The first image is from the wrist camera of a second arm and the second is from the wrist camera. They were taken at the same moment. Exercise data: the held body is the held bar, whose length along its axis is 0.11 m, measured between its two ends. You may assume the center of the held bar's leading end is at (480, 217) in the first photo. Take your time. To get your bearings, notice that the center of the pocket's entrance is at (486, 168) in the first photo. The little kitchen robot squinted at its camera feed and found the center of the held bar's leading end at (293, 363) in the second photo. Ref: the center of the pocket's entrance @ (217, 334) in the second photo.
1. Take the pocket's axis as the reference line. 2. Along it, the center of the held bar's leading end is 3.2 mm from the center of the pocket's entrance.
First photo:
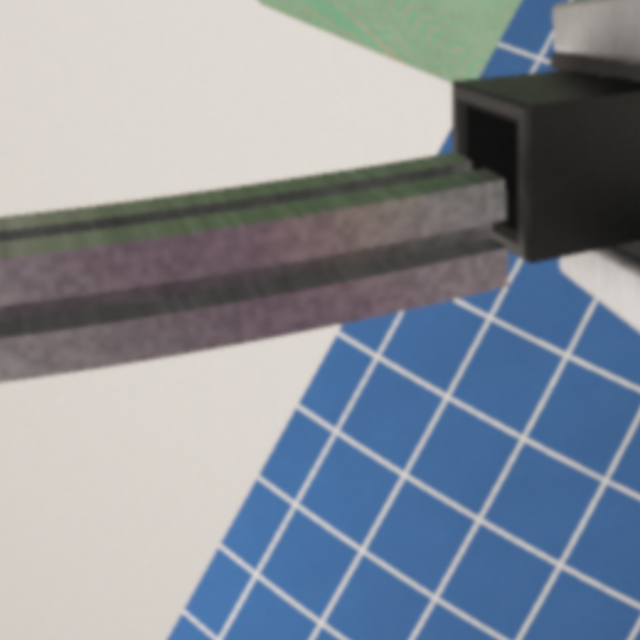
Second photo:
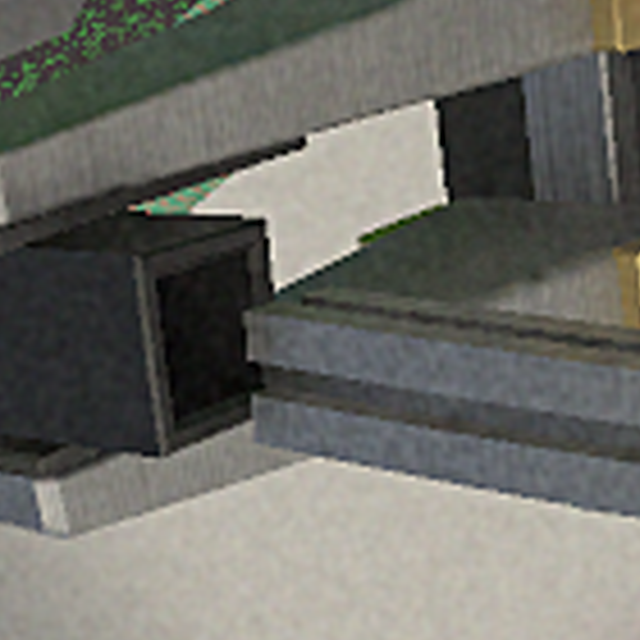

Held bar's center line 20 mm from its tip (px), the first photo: (266, 257)
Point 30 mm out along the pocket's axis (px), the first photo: (172, 206)
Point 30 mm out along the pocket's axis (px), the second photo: (543, 362)
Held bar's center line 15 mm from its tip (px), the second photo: (445, 389)
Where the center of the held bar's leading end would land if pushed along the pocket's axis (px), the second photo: (262, 360)
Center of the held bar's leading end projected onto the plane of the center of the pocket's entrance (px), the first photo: (511, 212)

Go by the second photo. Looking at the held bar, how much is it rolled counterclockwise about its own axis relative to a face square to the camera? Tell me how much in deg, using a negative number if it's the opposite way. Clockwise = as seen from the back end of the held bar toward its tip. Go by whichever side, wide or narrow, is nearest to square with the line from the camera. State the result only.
18.7

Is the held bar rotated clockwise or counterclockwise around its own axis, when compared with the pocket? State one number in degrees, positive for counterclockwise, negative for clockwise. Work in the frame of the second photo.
-1.7

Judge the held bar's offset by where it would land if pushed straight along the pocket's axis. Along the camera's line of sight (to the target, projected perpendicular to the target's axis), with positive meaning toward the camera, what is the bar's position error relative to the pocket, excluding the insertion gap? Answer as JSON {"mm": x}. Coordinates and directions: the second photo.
{"mm": -5.4}

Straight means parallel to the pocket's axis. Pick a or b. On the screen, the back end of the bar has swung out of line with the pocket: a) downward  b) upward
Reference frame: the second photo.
a

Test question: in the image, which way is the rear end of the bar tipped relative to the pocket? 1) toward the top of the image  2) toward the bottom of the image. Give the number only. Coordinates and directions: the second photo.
2

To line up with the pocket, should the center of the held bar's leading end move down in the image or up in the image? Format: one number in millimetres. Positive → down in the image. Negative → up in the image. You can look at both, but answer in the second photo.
-1.6

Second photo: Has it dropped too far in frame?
Yes

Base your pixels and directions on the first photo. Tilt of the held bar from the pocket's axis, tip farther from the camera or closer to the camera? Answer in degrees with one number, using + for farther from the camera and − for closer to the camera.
-2.5
